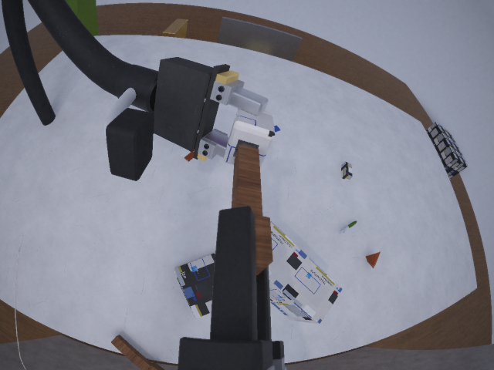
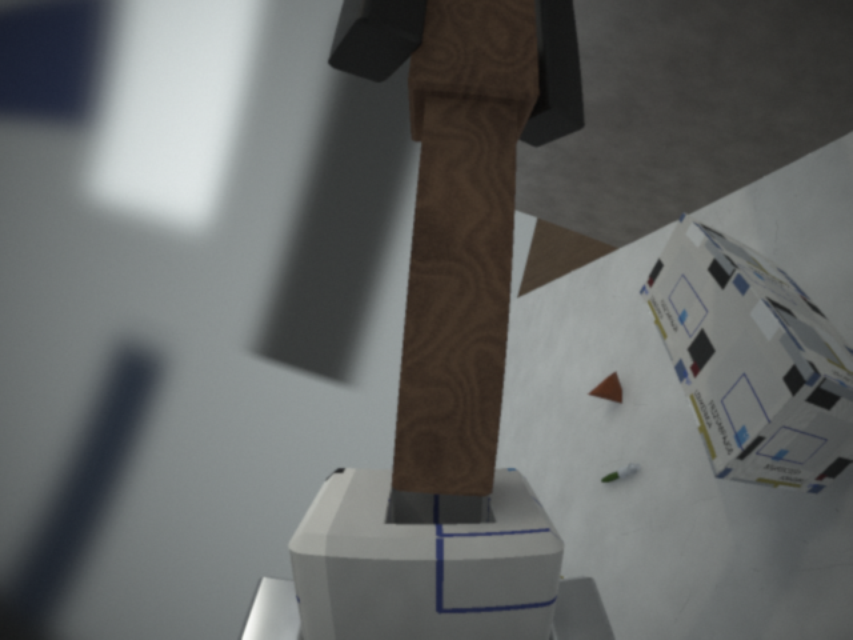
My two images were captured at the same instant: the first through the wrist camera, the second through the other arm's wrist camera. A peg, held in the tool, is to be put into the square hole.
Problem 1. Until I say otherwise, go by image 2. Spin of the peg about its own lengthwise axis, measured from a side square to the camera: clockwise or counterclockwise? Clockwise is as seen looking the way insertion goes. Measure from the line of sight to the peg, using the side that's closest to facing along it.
counterclockwise
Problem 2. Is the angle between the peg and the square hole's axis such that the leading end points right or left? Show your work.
Leading end at [439, 481]
50 mm back along its center line: [463, 195]
If it were straight, that would be at [440, 187]
The difference has a component of 23.5 px right
At about 5.81 px/mm, that's 23.5 / 5.81 = 4.0 mm
Its back end leans asin(4.0 / 50) = 5° that way, so its leading end points left
Final answer: left
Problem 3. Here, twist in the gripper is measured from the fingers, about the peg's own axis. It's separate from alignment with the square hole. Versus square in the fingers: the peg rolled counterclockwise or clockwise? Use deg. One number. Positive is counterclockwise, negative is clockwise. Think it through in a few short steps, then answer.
Across its leading end, its midline runs from [399, 477] to [479, 483]
Square in the fingers, that would run from [404, 484] to [471, 477]
So it's rolled about 31° clockwise
Final answer: -31
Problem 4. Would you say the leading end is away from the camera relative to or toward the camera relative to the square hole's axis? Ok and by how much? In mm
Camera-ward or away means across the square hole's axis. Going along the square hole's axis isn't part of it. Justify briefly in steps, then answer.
Image 2: leading end at [439, 481], square hole at [439, 500]
Image 1: leading end at [246, 153], square hole at [245, 151]
Let g be the gap along the axis, d the offset away from image 2's camera, and s the offset to the right in image 2
s ≈ 0.0 mm
In image 2 it looks 3.4 mm out along the axis: 0.9 g + 0.43 d = 3.4
In image 1 it looks 0.6 mm across the axis (right is positive): 0.97 d - 0.24 s = 0.6
Solving: g = 3.5 mm, d = 0.6 mm
Final answer: away, 0.6 mm
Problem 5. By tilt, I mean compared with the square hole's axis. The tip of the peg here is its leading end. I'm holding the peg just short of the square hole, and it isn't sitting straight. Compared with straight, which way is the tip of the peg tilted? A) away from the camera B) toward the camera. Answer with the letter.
B
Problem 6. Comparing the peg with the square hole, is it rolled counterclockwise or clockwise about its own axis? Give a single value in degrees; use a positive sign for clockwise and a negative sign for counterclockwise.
0
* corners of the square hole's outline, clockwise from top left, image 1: [238, 139], [259, 145], [252, 162], [232, 156]
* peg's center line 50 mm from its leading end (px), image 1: [246, 203]
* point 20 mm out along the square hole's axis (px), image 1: [244, 165]
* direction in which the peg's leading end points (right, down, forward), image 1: [0.00, -0.74, 0.67]
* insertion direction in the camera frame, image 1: [0.06, -0.66, 0.75]
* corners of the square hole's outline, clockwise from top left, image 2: [393, 481], [483, 480], [496, 522], [385, 523]
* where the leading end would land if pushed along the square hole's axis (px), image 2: [439, 499]
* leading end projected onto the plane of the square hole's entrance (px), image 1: [246, 151]
